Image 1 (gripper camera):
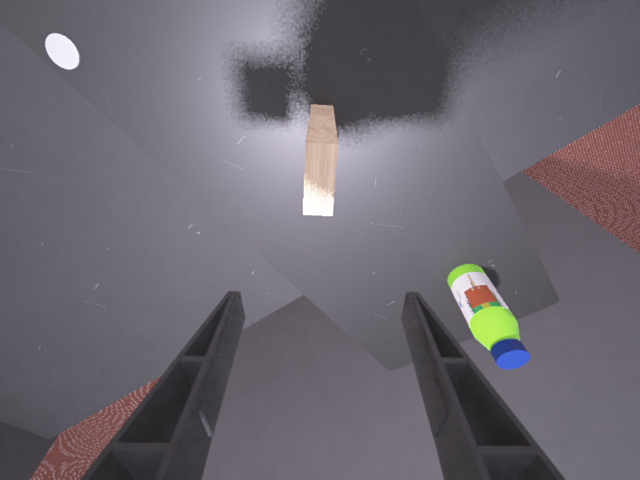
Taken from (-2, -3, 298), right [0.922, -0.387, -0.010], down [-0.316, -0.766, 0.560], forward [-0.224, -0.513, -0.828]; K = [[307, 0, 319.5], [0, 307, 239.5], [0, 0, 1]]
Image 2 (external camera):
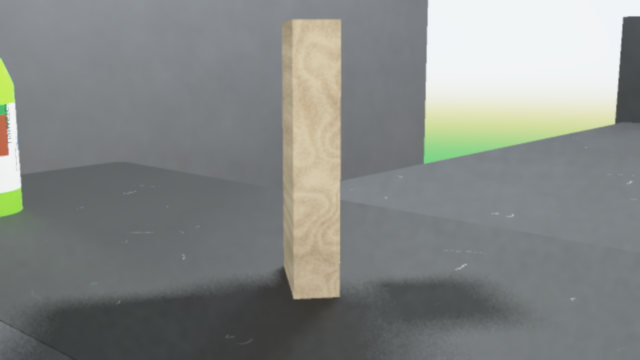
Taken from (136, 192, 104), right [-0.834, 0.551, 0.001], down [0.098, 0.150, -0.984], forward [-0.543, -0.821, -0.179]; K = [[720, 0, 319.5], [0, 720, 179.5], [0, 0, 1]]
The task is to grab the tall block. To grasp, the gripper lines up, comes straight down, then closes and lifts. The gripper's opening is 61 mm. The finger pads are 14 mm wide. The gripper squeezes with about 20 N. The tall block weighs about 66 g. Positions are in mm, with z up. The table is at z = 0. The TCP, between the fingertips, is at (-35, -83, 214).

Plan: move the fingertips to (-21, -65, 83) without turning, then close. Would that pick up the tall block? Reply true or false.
true
